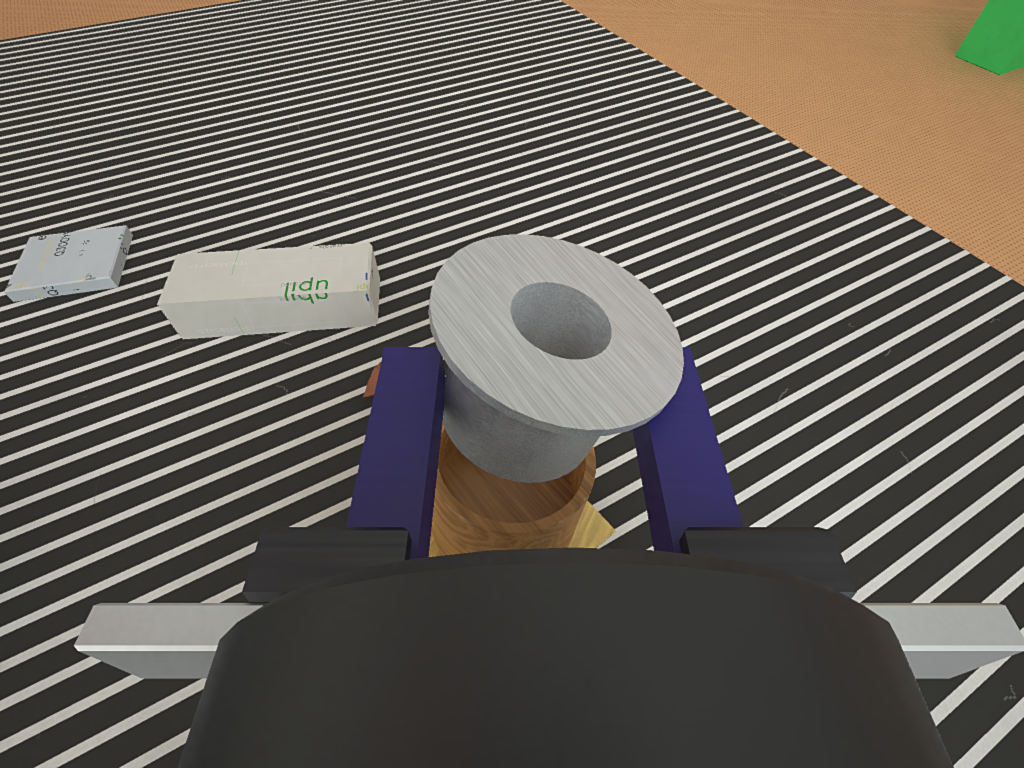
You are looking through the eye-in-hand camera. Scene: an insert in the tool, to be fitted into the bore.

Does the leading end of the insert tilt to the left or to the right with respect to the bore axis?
Left

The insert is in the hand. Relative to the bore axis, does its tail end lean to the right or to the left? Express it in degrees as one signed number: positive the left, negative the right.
-10.0

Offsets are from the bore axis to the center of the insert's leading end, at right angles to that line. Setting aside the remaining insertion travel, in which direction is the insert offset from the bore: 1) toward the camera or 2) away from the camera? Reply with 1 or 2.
1

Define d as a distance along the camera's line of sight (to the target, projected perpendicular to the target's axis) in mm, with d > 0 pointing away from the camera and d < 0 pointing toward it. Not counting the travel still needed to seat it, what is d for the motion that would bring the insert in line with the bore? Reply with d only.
1
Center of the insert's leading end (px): (519, 411)
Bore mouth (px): (512, 453)
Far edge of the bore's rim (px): (520, 396)
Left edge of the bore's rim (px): (438, 442)
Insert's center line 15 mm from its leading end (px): (538, 369)
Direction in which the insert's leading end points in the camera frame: [-0.25, 0.61, 0.76]
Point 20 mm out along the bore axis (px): (519, 406)
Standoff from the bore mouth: 20 mm
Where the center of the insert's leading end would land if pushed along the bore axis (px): (511, 458)
